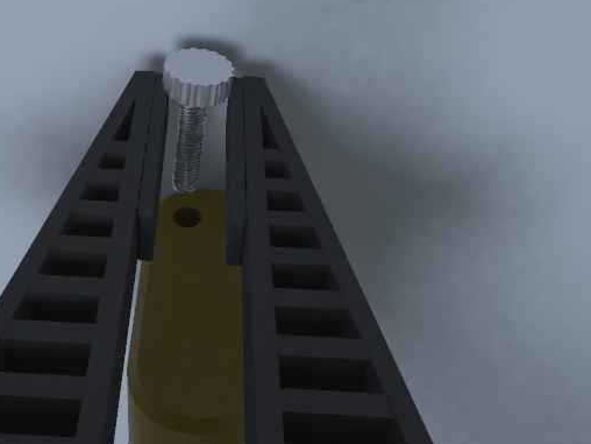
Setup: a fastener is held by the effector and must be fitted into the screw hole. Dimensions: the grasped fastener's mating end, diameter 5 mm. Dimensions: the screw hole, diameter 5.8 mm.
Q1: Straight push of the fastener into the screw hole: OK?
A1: Not yet. Tilt the fastener's rear end 3° left, pivoting on its tip. Move the fastener 1 mm right and 2 mm away from the camera. Then guide it straight in.
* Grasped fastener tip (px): [184, 185]
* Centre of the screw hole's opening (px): [187, 217]
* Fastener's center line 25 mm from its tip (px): [198, 75]
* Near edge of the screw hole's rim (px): [186, 227]
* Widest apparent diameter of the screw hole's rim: 29 px
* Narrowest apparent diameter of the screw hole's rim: 20 px
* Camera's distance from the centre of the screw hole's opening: 14.4 cm
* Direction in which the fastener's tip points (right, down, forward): [-0.10, 0.81, 0.58]
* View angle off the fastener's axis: 49°
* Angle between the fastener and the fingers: 91°
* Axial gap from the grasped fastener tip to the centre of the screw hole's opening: 10 mm
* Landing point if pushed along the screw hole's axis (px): [183, 222]
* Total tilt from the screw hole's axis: 3°
